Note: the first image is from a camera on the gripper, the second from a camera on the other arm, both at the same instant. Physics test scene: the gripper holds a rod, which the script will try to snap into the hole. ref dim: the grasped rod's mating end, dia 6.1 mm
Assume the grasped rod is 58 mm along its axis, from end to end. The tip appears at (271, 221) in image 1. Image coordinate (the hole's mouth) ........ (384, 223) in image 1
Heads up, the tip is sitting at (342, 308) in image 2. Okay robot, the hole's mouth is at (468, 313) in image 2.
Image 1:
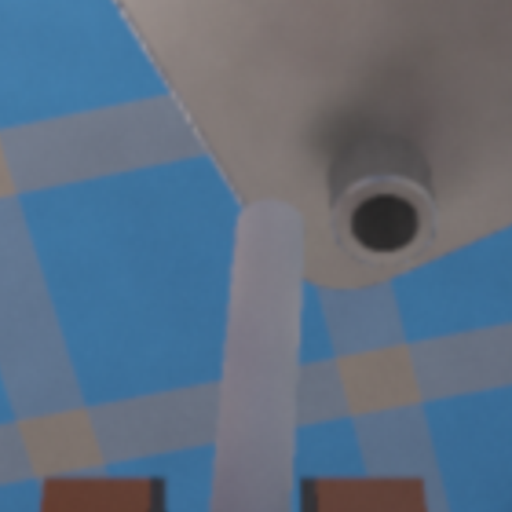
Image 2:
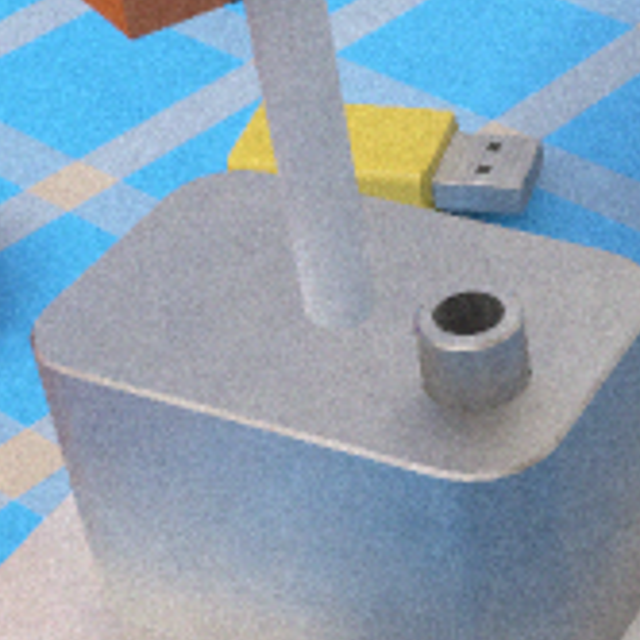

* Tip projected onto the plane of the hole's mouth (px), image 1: (270, 195)
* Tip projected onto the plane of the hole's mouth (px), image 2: (348, 346)
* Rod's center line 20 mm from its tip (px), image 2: (309, 131)
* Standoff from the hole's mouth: 4.1 mm

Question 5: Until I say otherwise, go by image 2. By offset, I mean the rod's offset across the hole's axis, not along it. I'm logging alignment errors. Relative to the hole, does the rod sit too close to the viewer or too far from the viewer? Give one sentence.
It sits too close to the viewer.

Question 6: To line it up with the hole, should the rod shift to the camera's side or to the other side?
the other side

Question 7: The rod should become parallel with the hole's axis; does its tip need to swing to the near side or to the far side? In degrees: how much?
8.0° to the near side
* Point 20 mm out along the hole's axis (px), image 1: (402, 364)

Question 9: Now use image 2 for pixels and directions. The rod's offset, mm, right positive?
-10.7 mm

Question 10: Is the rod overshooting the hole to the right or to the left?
left
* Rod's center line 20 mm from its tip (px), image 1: (259, 389)
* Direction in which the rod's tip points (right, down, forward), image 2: [0.00, 0.70, 0.72]
